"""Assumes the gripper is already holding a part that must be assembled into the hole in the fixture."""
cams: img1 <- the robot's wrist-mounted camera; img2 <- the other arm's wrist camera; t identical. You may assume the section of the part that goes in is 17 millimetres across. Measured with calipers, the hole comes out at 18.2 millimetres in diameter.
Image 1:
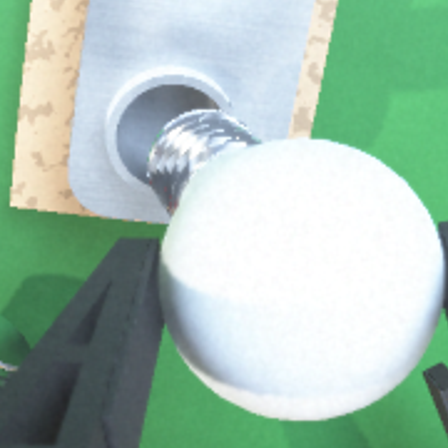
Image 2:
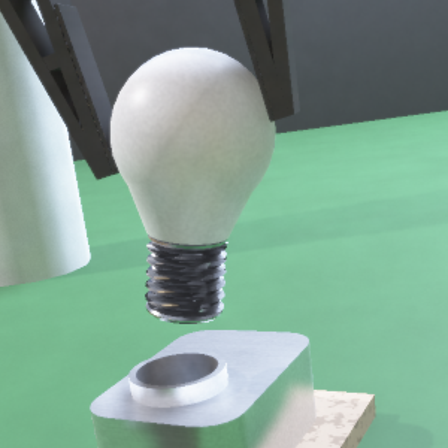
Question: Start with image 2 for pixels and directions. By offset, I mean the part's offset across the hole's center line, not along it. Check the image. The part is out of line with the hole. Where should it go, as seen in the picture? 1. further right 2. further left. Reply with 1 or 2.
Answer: 2
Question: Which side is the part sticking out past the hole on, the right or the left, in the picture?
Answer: right
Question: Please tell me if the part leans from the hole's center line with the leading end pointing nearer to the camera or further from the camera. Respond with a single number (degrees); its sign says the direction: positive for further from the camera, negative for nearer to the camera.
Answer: 4
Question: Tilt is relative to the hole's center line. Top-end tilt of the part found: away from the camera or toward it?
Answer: The top end is tilted 4° toward the camera.
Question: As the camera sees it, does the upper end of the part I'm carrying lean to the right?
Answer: Yes
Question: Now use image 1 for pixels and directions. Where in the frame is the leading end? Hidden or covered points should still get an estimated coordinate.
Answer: (200, 160)
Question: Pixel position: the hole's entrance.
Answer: (172, 138)
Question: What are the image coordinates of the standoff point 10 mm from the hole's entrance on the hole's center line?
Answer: (177, 162)
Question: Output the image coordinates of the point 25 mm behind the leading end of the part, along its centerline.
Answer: (263, 235)
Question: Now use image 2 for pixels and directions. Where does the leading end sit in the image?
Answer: (184, 310)
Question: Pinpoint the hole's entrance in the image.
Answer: (177, 368)
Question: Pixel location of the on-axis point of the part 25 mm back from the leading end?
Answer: (189, 194)
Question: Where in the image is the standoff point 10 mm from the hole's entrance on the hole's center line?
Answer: (170, 325)
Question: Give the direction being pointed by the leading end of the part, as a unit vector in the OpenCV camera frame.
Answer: [-0.06, 0.93, 0.37]
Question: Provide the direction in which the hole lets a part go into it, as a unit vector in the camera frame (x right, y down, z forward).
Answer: [0.13, 0.94, 0.31]
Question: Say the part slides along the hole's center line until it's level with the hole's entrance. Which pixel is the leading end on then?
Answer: (192, 366)
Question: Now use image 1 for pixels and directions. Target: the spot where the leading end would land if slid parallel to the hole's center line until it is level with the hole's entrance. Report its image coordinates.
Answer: (191, 129)
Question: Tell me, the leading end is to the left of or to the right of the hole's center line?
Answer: Right
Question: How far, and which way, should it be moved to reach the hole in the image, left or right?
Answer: 3.3 mm left
